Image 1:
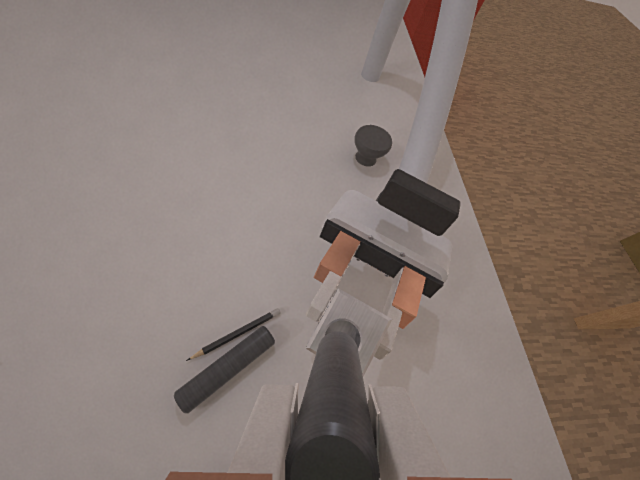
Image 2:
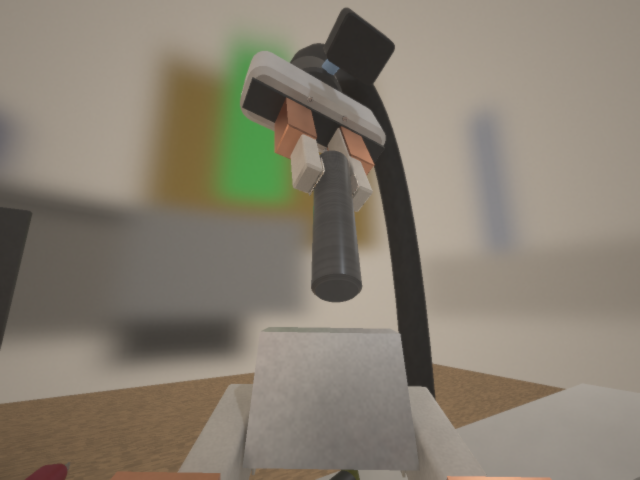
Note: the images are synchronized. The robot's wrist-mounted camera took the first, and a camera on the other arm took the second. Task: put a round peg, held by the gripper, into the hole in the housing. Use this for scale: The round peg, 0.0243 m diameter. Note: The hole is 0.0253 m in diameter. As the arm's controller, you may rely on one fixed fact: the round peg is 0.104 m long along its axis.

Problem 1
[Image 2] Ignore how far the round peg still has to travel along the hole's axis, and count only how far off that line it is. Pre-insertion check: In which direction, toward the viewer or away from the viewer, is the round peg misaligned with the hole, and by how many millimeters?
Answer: Away from the viewer, 5 mm
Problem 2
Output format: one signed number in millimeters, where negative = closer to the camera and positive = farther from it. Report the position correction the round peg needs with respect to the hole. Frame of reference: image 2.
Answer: -5
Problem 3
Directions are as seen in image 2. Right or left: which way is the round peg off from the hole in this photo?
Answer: It's off to the right.
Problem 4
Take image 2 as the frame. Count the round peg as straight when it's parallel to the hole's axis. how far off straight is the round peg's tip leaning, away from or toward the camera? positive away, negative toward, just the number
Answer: -6.9°
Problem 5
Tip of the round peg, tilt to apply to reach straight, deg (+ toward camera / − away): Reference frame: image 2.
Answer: -6.9°
